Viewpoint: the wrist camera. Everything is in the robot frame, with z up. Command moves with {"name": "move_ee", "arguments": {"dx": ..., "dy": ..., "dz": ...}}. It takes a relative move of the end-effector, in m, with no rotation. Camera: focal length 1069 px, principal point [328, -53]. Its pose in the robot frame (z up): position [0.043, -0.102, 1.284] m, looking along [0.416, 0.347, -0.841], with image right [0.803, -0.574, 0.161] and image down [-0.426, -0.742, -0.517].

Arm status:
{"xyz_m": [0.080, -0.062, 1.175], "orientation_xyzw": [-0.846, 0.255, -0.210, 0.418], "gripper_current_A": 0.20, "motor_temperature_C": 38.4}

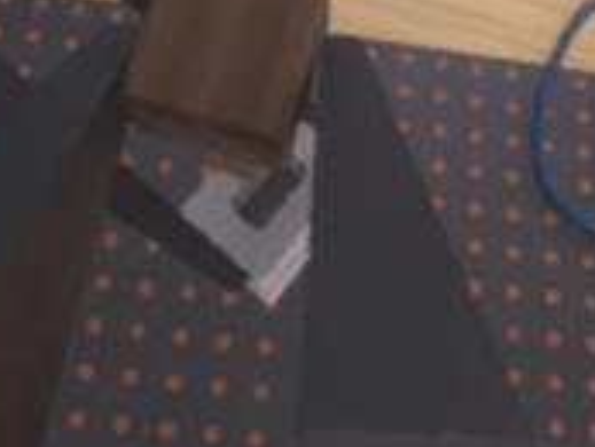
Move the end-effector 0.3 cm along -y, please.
{"name": "move_ee", "arguments": {"dx": 0.000, "dy": -0.003, "dz": 0.000}}
